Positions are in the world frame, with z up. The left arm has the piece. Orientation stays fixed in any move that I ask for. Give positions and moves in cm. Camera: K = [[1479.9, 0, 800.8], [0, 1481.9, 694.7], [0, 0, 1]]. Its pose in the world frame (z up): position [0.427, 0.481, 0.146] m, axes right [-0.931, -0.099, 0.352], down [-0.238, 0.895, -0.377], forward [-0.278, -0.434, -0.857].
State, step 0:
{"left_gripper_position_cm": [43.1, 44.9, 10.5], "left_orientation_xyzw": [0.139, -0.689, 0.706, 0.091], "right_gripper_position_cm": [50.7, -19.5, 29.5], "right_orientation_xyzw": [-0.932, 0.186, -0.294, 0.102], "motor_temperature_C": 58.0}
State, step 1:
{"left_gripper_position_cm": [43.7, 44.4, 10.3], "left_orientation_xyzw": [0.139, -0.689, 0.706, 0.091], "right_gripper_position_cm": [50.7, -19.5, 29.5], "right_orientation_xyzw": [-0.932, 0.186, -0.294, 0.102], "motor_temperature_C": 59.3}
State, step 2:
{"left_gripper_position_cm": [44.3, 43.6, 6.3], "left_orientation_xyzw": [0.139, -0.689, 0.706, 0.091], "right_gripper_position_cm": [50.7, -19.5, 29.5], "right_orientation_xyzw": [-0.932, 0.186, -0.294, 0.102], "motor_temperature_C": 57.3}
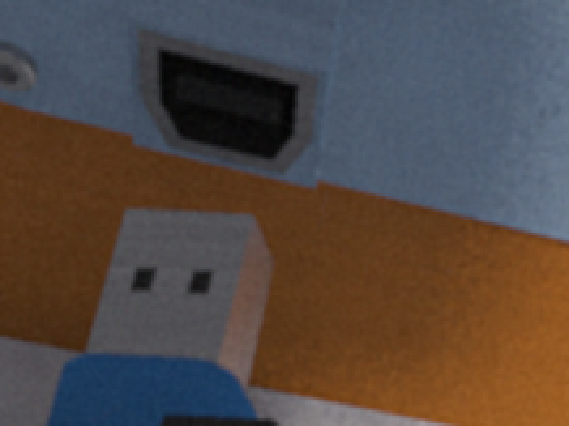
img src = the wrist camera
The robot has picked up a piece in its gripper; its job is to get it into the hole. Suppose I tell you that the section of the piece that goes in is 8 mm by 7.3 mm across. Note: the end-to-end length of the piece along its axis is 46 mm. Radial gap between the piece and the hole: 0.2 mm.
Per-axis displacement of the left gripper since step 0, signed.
[1.2, -1.3, -4.2]

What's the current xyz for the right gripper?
[50.7, -19.5, 29.5]

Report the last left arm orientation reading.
[0.139, -0.689, 0.706, 0.091]
